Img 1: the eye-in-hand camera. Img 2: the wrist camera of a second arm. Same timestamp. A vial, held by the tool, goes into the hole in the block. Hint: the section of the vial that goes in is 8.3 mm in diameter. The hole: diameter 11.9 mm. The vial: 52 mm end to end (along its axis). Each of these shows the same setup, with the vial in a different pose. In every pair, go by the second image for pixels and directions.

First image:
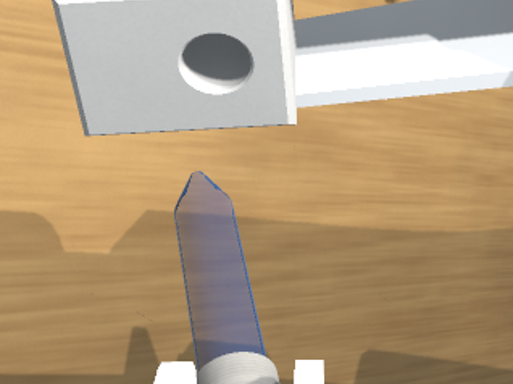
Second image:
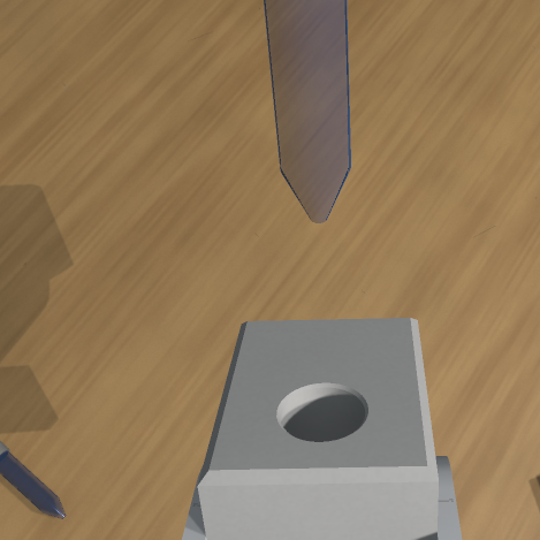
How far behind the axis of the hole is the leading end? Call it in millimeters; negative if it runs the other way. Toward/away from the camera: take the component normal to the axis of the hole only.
+0.7
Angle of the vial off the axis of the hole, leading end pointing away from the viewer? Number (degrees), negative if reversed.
+11
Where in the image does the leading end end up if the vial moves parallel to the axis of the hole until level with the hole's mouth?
[329, 406]
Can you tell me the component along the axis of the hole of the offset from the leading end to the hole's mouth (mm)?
29.0 mm

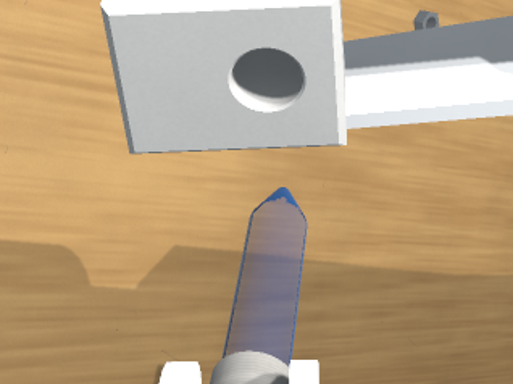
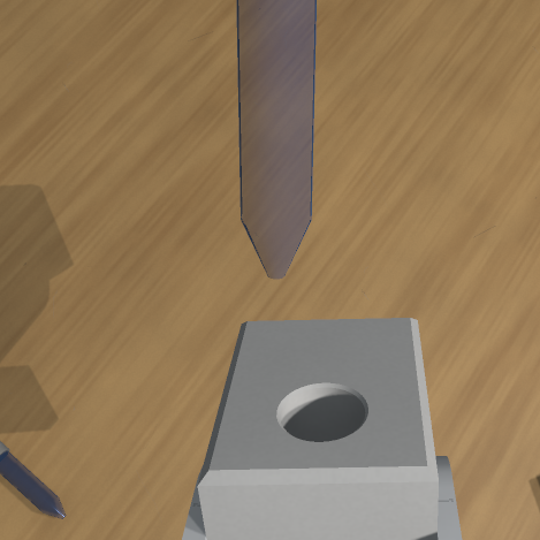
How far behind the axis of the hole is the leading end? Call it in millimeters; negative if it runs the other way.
-2.6
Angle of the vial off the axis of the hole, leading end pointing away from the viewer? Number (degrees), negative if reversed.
-3
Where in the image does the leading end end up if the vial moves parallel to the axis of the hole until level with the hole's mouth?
[289, 426]
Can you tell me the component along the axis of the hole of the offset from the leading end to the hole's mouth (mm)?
23.3 mm

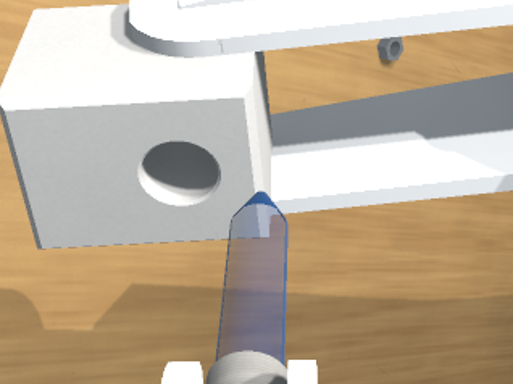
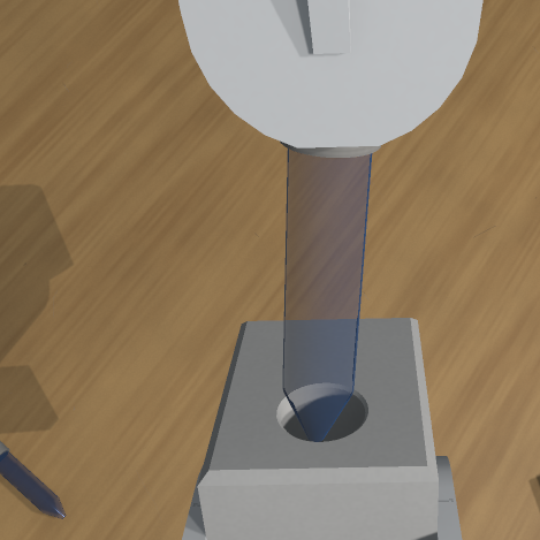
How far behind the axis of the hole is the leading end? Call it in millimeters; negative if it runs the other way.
-12.8
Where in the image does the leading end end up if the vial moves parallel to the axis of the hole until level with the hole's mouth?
[318, 476]
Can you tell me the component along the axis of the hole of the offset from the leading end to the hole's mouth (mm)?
6.5 mm
